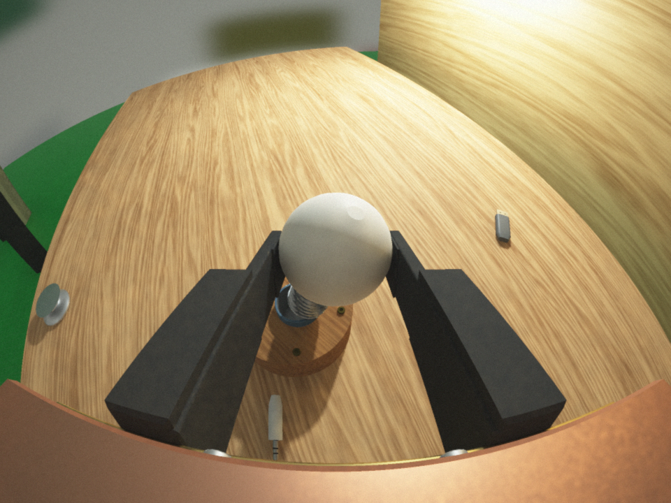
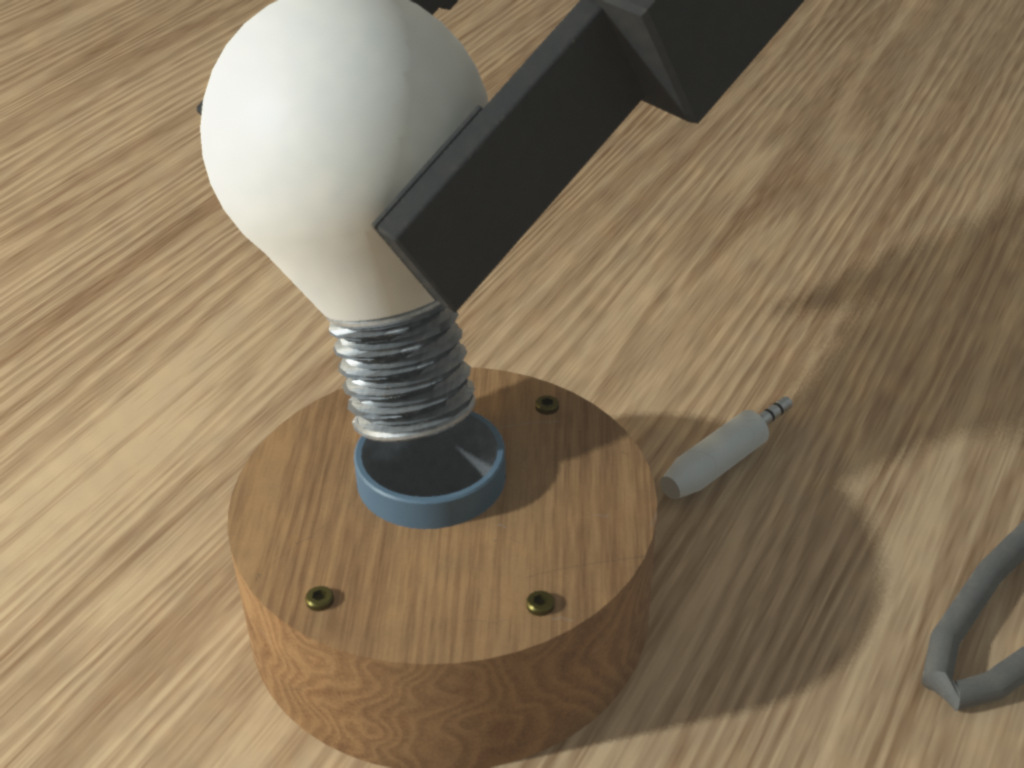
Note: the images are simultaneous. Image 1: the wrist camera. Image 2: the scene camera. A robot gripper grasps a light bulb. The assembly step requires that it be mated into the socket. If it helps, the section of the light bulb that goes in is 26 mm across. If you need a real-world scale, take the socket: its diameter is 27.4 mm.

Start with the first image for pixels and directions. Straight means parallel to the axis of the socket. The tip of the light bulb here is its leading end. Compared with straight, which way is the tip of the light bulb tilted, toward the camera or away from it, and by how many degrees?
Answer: Away from the camera, 7°

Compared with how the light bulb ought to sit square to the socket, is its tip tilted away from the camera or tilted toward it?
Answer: Away from the camera

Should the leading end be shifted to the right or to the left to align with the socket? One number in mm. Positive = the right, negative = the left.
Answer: -6.0

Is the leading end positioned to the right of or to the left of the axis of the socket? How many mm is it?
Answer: right, 6.0 mm

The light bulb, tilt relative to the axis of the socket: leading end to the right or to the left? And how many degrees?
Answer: left, 17 deg

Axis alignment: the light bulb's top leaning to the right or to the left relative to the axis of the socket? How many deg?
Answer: right, 17 deg

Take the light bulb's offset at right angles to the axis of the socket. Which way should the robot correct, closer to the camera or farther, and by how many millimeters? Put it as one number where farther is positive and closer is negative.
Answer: +3.4 mm

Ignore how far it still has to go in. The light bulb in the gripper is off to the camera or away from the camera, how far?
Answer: To the camera, 3.4 mm.
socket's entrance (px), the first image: [297, 301]
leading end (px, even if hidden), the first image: [306, 301]
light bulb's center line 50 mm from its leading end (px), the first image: [330, 258]
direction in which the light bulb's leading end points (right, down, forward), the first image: [-0.31, 0.56, 0.77]
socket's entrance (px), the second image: [429, 450]
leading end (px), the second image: [416, 415]
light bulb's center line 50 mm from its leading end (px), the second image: [358, 176]
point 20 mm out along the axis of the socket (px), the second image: [423, 371]
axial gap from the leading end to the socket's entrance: 3.9 mm
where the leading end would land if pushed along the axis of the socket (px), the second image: [417, 430]
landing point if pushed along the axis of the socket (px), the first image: [307, 304]

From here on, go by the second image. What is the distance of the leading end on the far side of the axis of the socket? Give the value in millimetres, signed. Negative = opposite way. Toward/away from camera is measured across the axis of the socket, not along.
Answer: 6.5

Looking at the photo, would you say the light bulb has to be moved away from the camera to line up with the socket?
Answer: No
